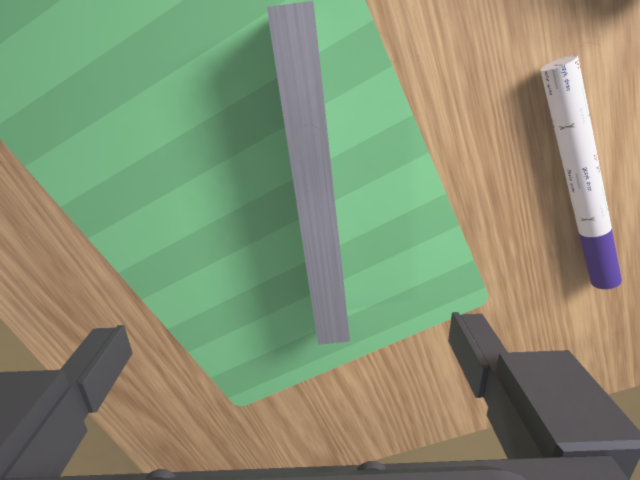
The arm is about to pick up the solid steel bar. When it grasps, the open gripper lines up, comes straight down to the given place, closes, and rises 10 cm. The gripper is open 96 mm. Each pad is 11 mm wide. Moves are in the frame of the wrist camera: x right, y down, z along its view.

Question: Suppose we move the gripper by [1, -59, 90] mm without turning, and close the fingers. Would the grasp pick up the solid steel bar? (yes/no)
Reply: yes

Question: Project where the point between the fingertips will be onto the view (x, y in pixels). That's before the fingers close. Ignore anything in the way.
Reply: [305, 180]

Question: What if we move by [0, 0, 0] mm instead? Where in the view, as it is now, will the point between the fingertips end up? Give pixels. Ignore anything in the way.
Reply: [288, 332]

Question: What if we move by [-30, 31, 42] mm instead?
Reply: [224, 385]
